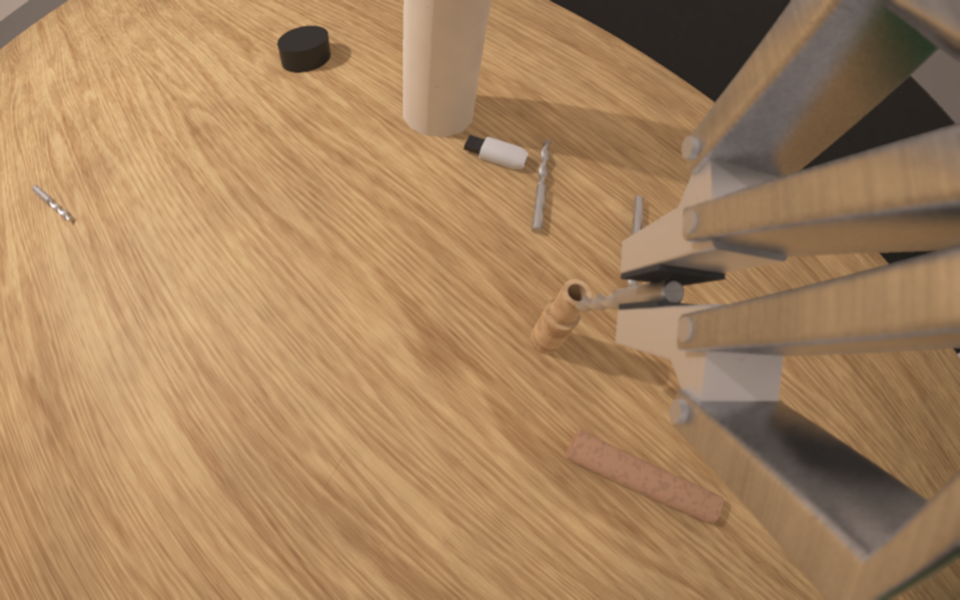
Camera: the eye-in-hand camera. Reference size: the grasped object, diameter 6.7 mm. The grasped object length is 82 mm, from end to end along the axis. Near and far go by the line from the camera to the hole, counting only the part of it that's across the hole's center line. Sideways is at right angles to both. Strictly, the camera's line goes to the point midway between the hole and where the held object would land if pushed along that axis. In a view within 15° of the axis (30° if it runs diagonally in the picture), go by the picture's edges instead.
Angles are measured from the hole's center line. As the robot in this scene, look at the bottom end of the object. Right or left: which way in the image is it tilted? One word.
left

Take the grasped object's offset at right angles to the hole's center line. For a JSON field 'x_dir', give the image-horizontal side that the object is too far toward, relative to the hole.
right

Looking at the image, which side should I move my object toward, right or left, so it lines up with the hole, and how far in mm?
Left, 4.5 mm

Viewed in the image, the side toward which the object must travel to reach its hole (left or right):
Left

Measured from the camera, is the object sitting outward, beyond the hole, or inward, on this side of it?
Inward

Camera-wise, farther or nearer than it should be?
Nearer

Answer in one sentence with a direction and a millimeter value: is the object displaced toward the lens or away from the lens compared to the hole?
It is displaced 5.6 mm toward the lens.

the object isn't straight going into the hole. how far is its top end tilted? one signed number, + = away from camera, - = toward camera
-21°

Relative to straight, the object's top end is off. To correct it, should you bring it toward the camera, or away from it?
away
